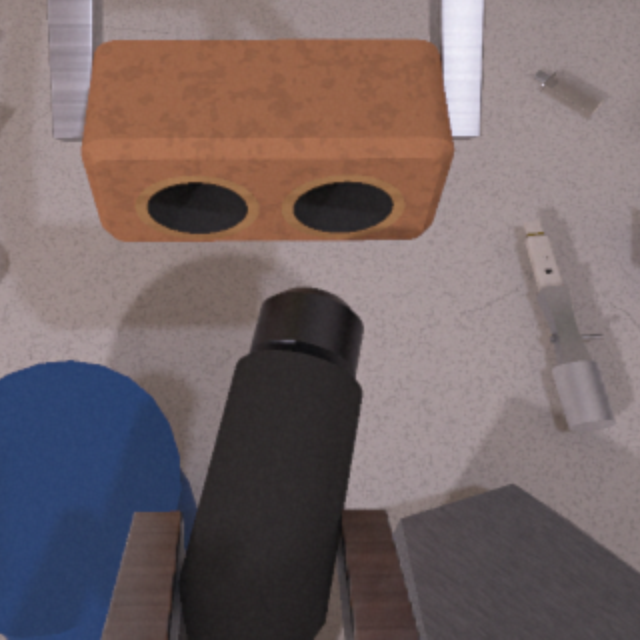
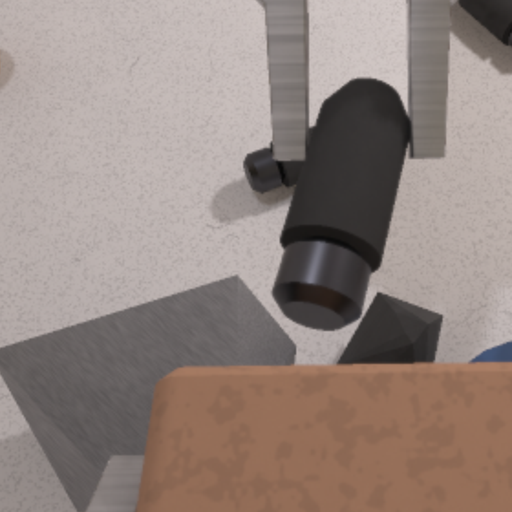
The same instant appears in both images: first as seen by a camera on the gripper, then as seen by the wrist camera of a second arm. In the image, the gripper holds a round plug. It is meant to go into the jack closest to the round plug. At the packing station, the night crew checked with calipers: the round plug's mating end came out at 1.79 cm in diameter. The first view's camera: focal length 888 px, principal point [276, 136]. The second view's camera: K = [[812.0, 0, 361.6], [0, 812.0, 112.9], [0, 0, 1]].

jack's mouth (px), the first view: [343, 208]
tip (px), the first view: [314, 306]
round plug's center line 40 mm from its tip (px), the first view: [262, 550]
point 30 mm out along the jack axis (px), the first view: [354, 369]
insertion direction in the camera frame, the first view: [-0.01, -0.81, 0.58]
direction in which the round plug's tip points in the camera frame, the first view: [0.21, -0.75, 0.62]
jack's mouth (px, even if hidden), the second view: [277, 403]
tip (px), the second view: [313, 316]
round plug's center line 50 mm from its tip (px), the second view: [367, 111]
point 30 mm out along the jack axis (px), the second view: [284, 252]
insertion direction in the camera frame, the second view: [0.02, 0.76, -0.65]
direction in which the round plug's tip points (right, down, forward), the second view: [-0.21, 0.78, -0.58]
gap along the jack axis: 18 mm
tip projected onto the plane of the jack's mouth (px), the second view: [310, 409]
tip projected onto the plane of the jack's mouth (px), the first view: [310, 217]
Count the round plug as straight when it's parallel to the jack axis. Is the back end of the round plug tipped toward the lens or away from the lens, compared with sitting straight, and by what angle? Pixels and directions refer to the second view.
Toward the lens, 5°
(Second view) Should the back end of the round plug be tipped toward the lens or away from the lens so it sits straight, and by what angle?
Away from the lens, 5°
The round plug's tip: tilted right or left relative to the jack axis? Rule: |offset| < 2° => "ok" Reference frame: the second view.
left
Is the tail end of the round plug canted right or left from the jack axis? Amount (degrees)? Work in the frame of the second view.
right, 13°
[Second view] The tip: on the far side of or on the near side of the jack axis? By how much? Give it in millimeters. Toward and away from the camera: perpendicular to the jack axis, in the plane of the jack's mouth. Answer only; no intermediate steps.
far side, 3 mm
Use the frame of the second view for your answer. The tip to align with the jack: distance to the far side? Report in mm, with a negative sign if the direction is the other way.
-3
